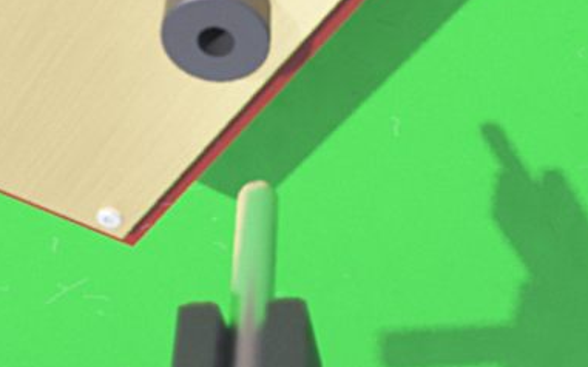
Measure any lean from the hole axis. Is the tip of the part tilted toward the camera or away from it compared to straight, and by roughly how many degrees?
Toward the camera, 8.3°
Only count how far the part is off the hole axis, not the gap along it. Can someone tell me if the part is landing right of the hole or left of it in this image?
It's landing right of it.
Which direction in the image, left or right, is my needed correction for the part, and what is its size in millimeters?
Left, 7.4 mm
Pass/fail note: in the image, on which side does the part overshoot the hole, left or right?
Right
